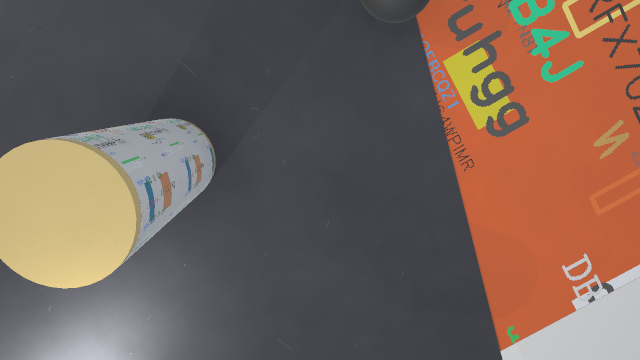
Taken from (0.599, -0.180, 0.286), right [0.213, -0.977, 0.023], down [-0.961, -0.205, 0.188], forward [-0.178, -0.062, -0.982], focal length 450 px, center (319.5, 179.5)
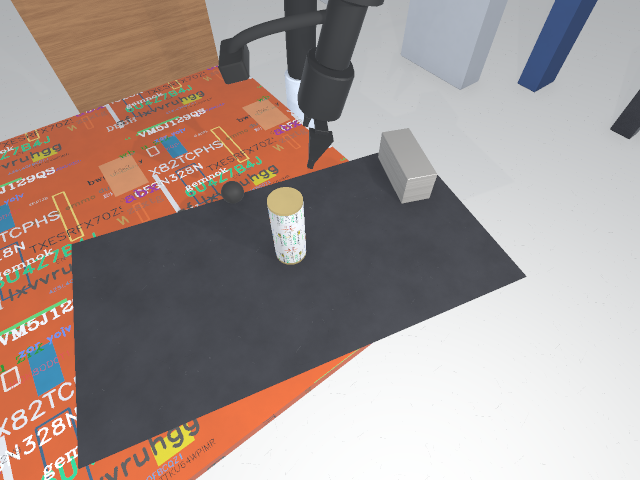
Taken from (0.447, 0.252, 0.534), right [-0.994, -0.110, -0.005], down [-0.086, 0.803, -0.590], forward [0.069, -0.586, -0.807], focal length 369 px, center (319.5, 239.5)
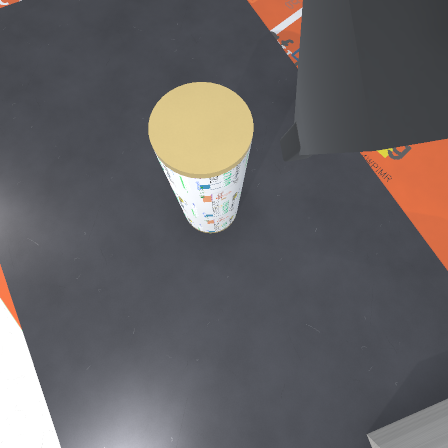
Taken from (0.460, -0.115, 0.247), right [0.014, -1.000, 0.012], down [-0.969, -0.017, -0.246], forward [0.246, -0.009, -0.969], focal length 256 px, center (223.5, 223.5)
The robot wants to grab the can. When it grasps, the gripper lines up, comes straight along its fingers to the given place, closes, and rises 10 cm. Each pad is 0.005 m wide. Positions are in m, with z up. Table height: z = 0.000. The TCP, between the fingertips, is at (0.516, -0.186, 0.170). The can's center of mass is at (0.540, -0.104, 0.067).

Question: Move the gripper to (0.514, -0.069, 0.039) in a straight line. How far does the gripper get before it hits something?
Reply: About 0.137 m
